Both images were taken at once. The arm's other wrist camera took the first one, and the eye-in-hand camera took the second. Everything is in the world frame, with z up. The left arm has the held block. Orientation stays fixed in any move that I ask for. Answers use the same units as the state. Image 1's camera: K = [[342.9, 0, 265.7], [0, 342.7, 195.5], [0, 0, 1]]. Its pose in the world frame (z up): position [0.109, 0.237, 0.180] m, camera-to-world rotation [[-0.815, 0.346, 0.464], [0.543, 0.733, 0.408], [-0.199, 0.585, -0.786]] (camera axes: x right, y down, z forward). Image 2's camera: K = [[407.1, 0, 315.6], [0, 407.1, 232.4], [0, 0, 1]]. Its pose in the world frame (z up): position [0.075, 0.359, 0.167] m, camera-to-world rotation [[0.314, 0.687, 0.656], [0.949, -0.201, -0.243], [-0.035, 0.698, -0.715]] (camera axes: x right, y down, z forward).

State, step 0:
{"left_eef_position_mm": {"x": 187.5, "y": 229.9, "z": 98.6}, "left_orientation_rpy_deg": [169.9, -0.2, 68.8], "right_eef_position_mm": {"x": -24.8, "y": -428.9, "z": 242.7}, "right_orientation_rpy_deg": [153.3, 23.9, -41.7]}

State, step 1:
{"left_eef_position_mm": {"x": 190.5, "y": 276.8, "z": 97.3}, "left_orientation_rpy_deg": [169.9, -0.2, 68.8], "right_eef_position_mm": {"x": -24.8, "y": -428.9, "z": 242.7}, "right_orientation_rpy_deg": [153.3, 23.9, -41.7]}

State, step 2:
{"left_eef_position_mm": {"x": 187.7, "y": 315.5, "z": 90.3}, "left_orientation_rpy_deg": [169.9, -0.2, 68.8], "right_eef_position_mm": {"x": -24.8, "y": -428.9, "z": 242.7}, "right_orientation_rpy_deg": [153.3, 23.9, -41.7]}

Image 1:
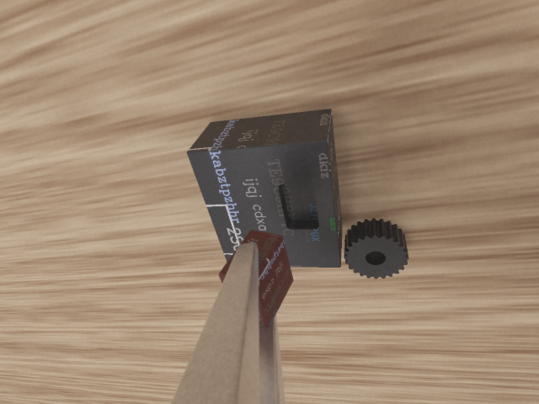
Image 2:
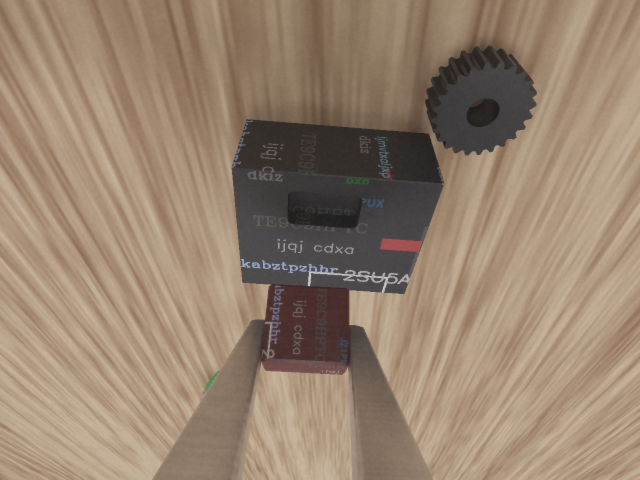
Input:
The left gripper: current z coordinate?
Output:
90.3
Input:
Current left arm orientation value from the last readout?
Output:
[169.9, -0.2, 68.8]
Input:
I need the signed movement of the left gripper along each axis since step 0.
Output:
{"x": 0.2, "y": 85.6, "z": -8.3}
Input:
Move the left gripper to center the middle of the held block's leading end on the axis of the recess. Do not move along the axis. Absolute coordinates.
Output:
{"x": 183.6, "y": 321.6, "z": 90.3}
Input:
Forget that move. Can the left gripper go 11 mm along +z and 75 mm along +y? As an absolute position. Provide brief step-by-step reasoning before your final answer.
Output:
Now at {"x": 187.7, "y": 315.5, "z": 90.3}
Move by {"x": 0.0, "y": 75.0, "z": 11.0}
x: 187.7 + 0.0 = 187.7
y: 315.5 + 75.0 = 390.5
z: 90.3 + 11.0 = 101.3
So: {"x": 187.7, "y": 390.5, "z": 101.3}
